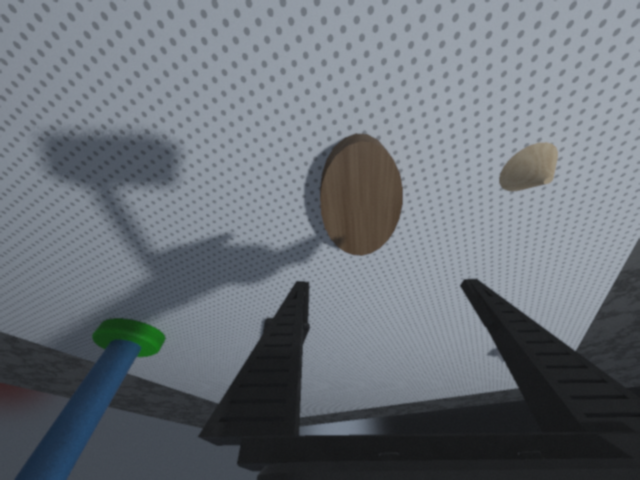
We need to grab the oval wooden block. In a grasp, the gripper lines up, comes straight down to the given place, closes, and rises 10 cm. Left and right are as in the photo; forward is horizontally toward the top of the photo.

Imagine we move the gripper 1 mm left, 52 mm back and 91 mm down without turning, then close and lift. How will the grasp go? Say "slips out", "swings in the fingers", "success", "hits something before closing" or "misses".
slips out

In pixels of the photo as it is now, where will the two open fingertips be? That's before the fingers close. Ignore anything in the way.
(313, 242) and (392, 241)
